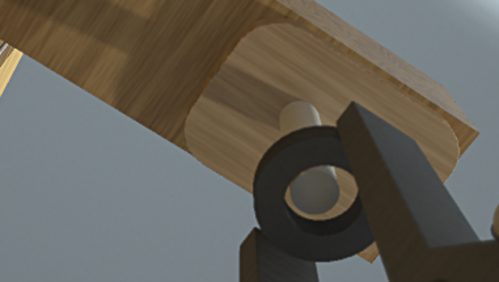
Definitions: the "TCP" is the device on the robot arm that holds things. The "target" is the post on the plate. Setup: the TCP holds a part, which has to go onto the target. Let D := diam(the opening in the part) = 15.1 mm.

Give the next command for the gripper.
It's lined up and straight, so slide it straight on.
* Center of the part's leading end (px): [320, 186]
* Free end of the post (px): [315, 192]
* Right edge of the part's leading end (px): [387, 172]

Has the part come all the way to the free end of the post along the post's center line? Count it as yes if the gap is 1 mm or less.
Yes
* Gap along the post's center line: 0.2 mm
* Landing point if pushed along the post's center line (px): [320, 185]
